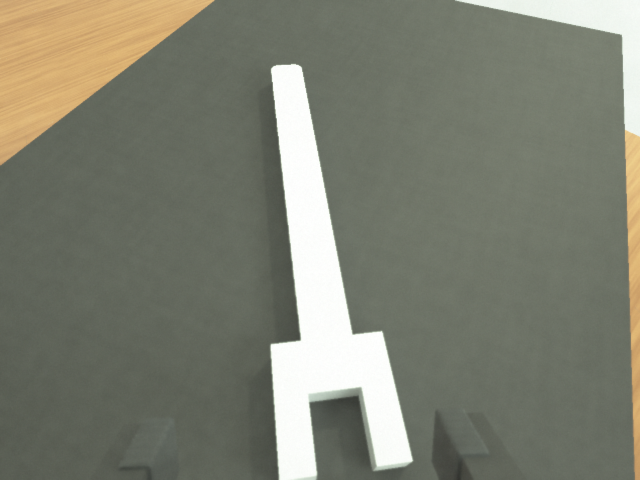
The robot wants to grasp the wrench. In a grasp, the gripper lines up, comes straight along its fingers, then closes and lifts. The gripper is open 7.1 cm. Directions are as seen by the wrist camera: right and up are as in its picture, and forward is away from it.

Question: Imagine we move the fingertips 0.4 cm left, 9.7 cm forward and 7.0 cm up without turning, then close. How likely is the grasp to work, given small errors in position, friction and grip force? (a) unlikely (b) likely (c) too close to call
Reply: b

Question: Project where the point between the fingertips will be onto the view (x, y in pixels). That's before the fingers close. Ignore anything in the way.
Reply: [305, 212]
